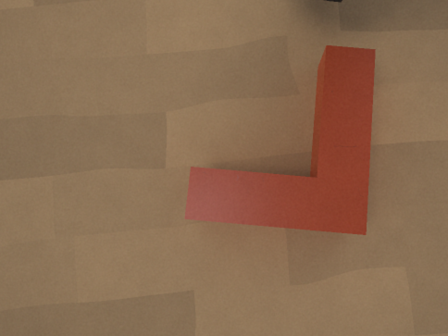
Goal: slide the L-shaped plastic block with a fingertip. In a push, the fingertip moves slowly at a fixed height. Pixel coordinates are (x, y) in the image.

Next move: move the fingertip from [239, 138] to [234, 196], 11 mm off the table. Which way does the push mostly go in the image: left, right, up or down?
down

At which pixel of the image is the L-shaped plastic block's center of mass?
[305, 163]

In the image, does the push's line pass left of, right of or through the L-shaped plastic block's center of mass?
Left of it

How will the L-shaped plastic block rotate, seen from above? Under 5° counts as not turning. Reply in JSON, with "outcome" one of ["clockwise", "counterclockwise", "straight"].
{"outcome": "counterclockwise"}
